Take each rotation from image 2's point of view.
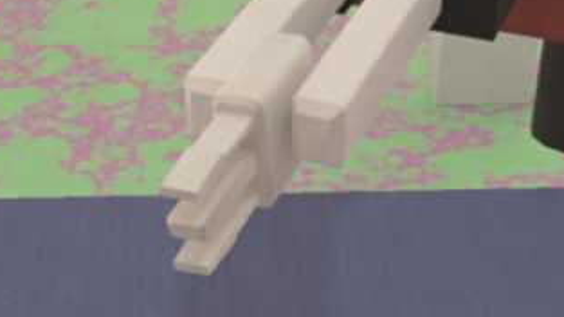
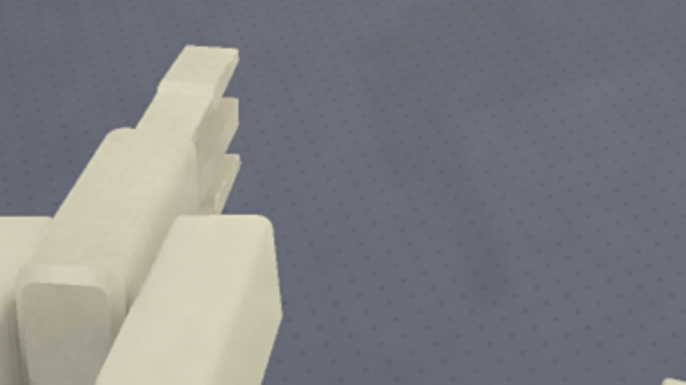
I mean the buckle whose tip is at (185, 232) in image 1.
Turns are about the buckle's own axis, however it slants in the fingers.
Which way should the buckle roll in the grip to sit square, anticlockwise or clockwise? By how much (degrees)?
Anticlockwise, 4.7°
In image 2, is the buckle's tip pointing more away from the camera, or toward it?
Away
